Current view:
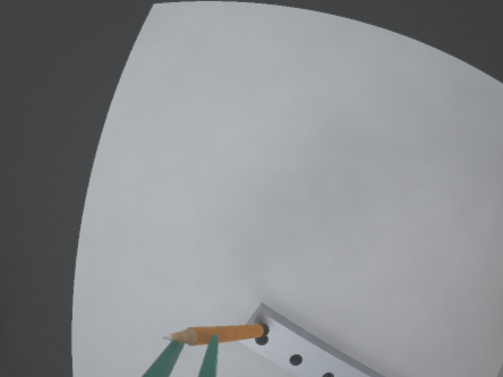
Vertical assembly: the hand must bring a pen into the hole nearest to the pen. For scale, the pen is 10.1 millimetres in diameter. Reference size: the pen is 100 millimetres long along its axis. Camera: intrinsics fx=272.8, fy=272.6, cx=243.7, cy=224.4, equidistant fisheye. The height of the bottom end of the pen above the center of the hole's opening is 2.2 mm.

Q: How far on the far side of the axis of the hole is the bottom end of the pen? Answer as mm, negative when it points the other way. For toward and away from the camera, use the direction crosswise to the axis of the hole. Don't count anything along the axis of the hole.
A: -9.0

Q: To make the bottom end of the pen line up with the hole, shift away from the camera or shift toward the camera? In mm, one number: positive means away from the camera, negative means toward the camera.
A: 9.0

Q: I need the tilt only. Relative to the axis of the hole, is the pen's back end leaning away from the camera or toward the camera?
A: Toward

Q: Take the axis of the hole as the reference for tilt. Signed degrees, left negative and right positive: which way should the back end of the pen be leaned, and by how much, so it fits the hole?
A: +27°

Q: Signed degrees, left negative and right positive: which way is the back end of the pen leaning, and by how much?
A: -27°
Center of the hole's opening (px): (261, 339)
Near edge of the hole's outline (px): (262, 333)
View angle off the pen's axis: 28°
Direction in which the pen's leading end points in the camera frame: [0.53, 0.27, 0.81]
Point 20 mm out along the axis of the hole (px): (260, 350)
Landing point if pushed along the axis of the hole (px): (264, 328)
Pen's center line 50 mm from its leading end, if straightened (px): (261, 359)
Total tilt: 31°
